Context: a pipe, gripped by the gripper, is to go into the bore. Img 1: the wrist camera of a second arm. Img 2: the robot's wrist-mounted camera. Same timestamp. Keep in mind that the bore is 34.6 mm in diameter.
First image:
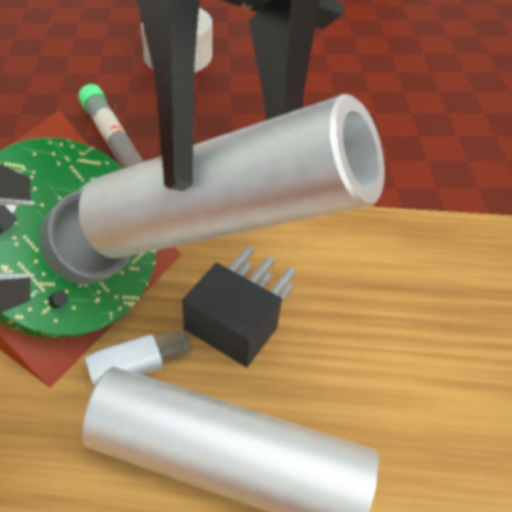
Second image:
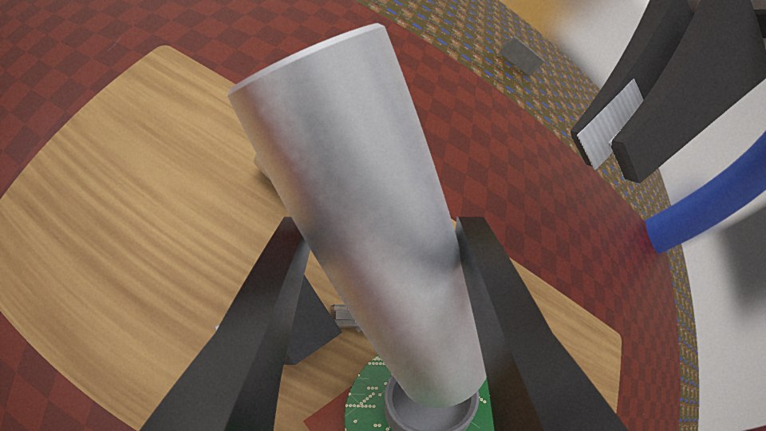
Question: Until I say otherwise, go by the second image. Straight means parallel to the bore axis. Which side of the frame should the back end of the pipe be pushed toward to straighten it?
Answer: Right
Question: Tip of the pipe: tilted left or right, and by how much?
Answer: Right by 20°
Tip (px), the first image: [111, 217]
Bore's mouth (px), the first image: [93, 233]
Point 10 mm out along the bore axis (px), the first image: [101, 227]
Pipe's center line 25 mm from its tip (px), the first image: [155, 205]
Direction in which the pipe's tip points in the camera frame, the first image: [-0.76, 0.15, 0.64]
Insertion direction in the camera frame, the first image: [-0.48, 0.23, 0.85]
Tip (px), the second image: [443, 366]
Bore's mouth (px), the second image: [432, 394]
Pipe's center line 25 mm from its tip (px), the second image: [426, 328]
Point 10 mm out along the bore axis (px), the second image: [435, 383]
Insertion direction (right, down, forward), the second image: [0.00, 0.84, 0.54]
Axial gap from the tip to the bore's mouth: 24.5 mm
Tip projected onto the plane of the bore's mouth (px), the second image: [435, 394]
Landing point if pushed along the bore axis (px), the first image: [91, 232]
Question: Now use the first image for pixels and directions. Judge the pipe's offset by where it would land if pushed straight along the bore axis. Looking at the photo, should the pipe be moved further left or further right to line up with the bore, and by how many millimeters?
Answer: Further right, 1.2 mm
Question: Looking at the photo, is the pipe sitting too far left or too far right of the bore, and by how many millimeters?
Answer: Too far left, 1.2 mm
